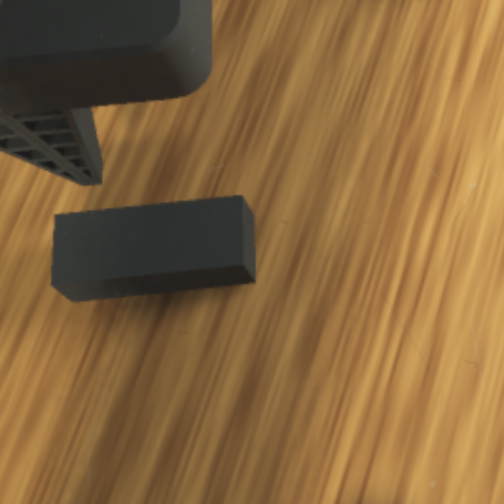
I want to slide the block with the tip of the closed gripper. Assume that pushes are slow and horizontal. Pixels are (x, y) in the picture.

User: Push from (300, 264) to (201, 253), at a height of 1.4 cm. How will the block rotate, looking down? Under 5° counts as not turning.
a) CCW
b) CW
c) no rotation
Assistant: c
